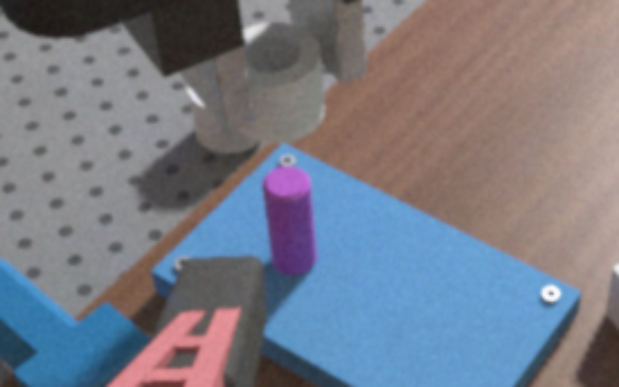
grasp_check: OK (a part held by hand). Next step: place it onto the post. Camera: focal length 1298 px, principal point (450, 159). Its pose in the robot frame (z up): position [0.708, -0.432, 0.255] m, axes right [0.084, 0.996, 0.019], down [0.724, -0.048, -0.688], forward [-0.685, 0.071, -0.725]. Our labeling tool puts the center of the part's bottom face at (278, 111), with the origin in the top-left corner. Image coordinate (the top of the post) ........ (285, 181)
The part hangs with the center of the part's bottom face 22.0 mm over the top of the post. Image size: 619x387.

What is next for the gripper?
It's lined up and straight, so push it straight on.

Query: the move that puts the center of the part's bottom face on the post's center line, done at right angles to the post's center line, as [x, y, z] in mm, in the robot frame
[0.0, 0.0, 0.0]

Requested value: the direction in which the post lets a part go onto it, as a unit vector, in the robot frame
[0.00, 0.00, -1.00]
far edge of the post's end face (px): (284, 166)
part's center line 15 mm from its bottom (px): (273, 59)
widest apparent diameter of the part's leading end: 93 px
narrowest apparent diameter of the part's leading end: 64 px
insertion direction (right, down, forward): [-0.02, 0.69, 0.73]
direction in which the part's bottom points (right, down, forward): [-0.02, 0.69, 0.73]
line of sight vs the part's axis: 46°
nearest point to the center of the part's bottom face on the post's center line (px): (278, 111)
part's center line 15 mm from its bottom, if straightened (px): (272, 59)
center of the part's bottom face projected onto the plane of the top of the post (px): (286, 181)
